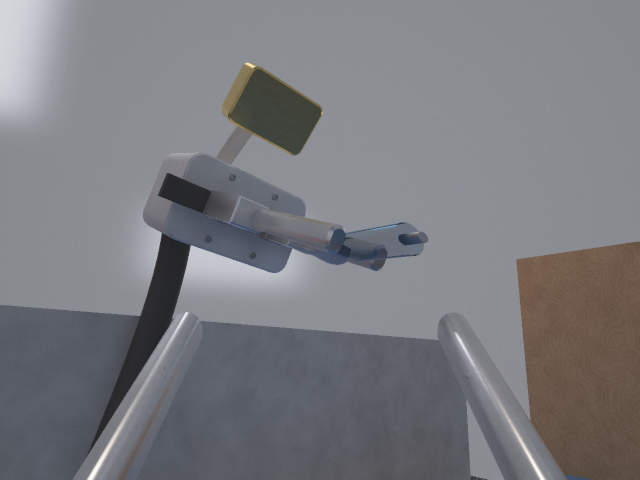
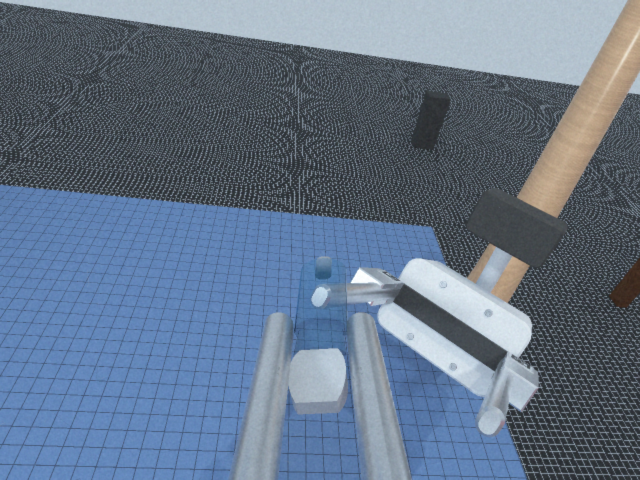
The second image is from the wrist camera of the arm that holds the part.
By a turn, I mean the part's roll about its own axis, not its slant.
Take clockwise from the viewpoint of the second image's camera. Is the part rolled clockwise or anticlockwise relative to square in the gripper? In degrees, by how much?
anticlockwise, 7 degrees
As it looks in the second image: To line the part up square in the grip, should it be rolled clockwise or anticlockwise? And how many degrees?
clockwise, 7 degrees
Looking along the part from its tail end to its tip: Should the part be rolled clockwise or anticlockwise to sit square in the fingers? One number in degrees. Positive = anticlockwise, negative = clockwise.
-7
